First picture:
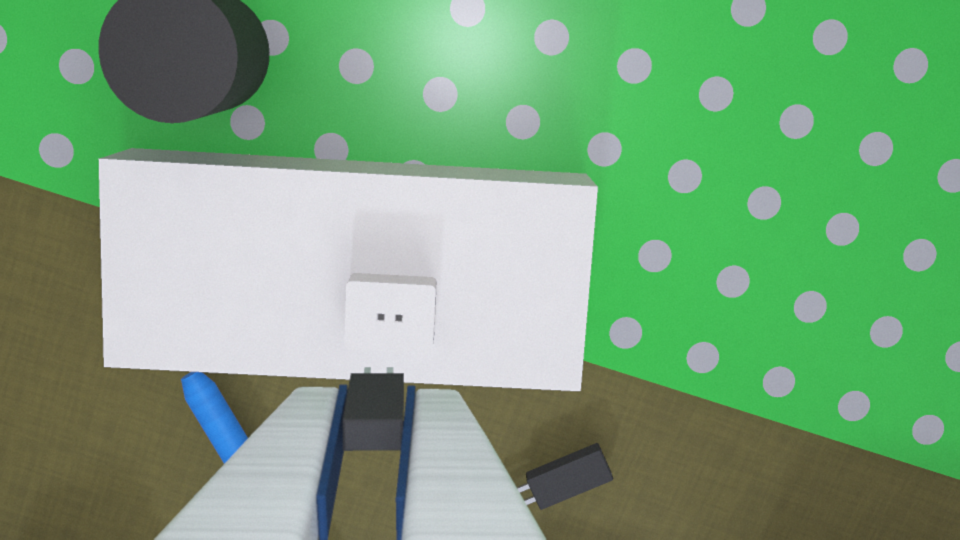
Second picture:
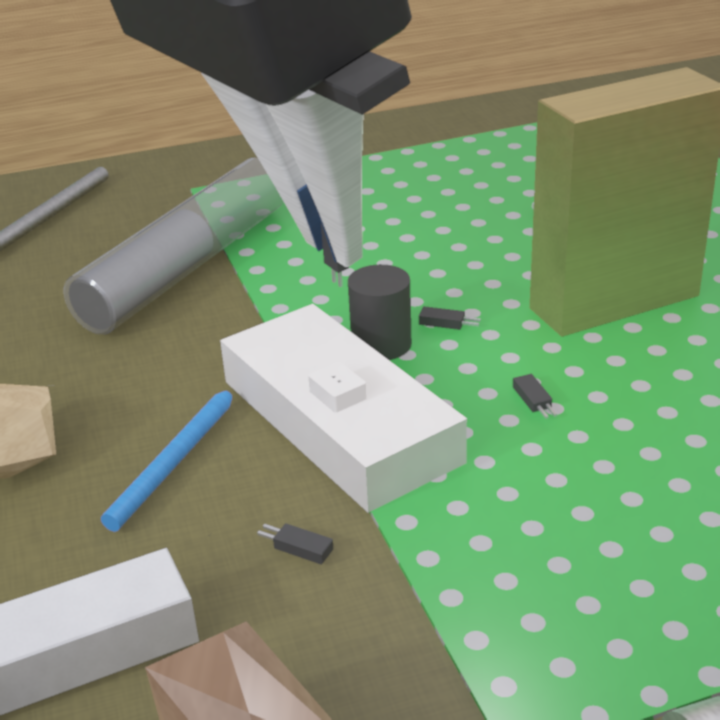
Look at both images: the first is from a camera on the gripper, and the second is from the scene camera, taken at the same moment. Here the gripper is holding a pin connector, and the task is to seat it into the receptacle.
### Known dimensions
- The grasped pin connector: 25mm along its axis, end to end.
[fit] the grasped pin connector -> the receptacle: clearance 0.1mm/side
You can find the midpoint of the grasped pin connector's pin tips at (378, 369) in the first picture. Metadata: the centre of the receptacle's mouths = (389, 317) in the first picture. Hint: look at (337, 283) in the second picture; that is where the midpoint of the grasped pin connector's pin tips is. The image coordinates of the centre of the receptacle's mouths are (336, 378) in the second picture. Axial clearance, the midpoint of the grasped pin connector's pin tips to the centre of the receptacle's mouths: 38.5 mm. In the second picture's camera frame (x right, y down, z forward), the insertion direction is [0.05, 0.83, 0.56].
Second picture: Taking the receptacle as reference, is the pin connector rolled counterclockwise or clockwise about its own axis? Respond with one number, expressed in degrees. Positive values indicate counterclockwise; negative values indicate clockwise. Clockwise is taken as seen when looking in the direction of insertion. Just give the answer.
2
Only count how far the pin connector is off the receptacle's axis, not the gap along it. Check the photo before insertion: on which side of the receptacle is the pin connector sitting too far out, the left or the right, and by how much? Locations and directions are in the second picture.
The right, 2.5 mm
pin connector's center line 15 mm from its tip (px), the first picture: (375, 406)
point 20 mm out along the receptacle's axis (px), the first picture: (381, 348)
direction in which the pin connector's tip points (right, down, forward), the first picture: [-0.06, -0.26, 0.96]
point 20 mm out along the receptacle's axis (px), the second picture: (333, 331)
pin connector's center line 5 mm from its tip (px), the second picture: (336, 271)
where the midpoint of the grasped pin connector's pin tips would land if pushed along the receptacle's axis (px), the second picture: (343, 377)
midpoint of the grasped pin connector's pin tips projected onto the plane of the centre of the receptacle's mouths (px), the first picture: (395, 307)
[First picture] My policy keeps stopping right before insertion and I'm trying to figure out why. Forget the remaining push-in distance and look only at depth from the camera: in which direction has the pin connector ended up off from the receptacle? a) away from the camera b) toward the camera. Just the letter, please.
b
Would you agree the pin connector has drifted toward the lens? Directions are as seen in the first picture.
Yes
